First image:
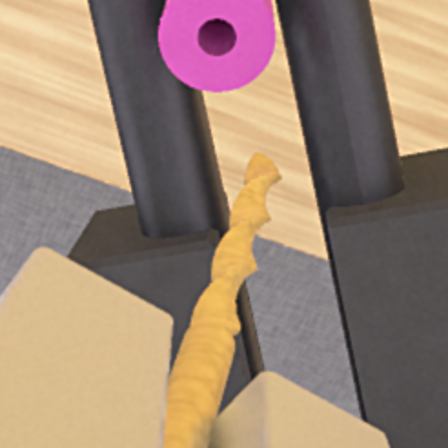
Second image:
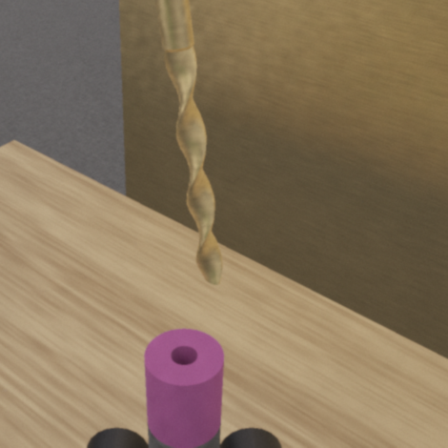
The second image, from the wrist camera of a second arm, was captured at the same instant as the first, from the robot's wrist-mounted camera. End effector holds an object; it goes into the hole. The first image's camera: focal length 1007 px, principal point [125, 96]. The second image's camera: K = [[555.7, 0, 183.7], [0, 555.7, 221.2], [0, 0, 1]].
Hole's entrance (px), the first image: [216, 37]
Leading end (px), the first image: [266, 166]
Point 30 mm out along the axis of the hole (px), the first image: [207, 135]
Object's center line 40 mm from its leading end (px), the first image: [180, 433]
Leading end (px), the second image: [211, 279]
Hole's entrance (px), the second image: [184, 355]
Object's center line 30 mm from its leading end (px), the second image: [179, 50]
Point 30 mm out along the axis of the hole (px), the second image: [184, 192]
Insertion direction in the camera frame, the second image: [0.00, 0.86, 0.50]
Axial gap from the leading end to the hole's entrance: 21 mm
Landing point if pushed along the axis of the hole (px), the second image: [208, 390]
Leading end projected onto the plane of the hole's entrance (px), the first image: [262, 93]
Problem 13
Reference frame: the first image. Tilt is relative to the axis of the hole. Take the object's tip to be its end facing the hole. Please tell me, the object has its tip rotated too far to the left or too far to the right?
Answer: Too far to the right.
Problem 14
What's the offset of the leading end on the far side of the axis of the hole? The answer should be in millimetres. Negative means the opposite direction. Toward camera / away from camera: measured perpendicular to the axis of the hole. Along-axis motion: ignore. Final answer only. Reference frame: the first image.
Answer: 7
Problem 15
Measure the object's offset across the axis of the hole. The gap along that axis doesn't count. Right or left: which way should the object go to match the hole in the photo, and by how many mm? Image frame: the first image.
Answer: Left, 5 mm
